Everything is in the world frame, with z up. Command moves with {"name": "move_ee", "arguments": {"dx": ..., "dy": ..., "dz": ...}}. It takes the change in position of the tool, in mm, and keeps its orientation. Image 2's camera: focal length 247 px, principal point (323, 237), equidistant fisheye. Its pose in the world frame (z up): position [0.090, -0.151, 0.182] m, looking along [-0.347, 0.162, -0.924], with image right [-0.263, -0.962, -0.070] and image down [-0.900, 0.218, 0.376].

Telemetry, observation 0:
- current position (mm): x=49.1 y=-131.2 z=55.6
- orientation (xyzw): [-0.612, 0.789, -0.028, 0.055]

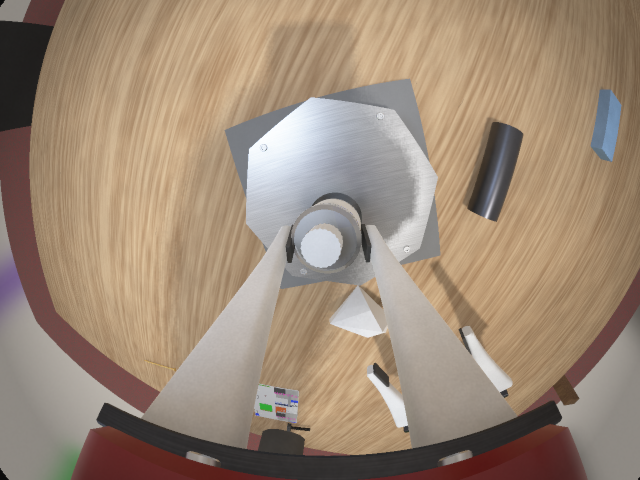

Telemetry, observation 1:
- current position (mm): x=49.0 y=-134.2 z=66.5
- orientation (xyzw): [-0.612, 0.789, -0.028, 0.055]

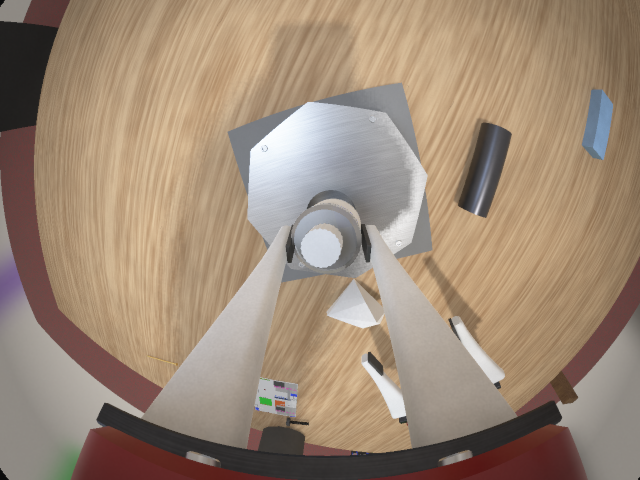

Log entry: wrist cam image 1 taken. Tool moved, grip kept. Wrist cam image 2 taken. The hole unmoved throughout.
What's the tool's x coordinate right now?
49.0 mm
